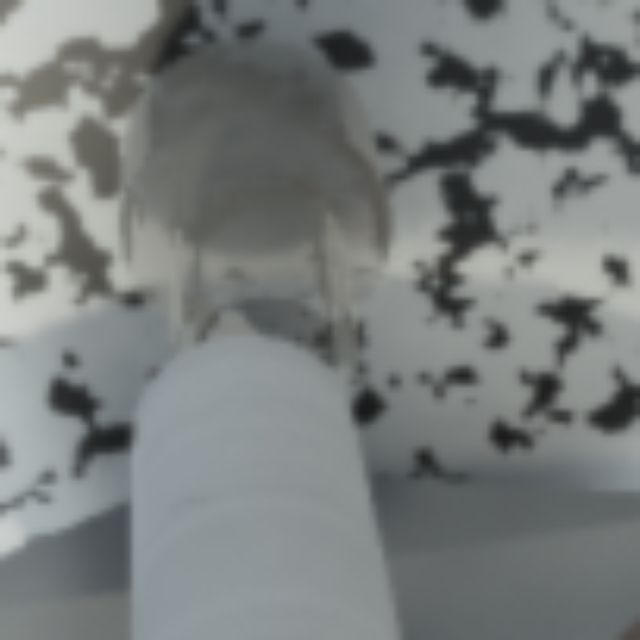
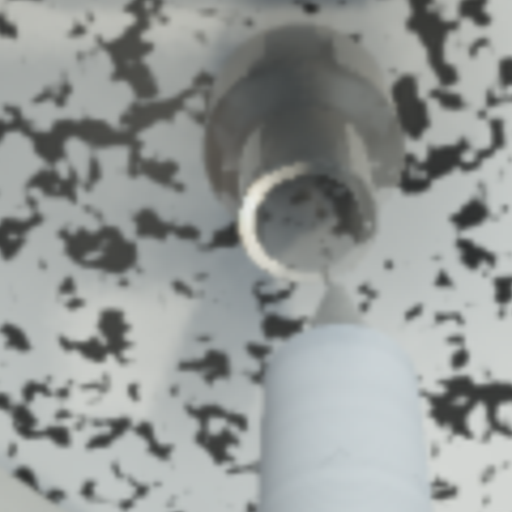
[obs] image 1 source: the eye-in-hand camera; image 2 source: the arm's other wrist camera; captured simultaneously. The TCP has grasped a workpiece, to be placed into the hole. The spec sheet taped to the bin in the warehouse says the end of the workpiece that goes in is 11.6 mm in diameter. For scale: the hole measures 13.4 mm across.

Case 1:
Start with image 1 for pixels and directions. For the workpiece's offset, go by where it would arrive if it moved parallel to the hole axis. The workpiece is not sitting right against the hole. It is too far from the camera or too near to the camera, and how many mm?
Too near to the camera, by 7 mm.

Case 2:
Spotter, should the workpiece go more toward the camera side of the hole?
No

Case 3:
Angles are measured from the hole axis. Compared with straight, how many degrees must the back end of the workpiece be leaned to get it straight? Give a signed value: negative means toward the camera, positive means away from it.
+5°

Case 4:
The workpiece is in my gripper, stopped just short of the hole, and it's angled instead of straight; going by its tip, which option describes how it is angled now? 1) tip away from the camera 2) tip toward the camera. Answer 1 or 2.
1

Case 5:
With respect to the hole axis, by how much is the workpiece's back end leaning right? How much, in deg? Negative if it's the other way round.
2

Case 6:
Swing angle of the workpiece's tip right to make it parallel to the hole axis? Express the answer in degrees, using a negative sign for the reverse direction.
2
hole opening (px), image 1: (266, 357)
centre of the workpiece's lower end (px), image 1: (231, 321)
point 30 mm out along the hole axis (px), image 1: (283, 580)
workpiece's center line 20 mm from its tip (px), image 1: (244, 445)
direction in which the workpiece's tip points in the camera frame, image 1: [-0.01, -0.53, 0.85]
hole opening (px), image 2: (307, 223)
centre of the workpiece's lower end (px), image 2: (336, 290)
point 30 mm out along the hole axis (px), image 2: (315, 357)
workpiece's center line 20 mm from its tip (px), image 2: (340, 398)
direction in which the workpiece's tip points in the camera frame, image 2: [0.03, -0.69, 0.73]
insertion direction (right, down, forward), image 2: [0.01, -0.61, 0.79]
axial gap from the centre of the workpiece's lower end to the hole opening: 4 mm
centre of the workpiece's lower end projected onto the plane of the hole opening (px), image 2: (334, 273)
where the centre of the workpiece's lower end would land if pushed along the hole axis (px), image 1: (230, 294)
